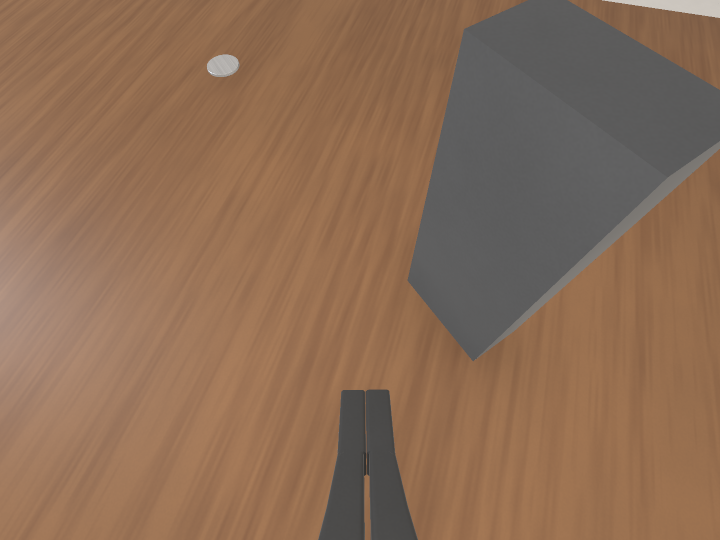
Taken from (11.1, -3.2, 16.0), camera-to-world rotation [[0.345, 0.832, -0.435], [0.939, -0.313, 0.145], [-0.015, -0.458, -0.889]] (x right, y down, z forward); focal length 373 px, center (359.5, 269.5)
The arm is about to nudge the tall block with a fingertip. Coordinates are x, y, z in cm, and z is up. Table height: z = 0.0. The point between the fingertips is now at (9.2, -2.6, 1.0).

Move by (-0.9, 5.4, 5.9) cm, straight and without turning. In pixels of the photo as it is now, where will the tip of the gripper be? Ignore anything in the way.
(539, 265)

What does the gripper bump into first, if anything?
The tall block
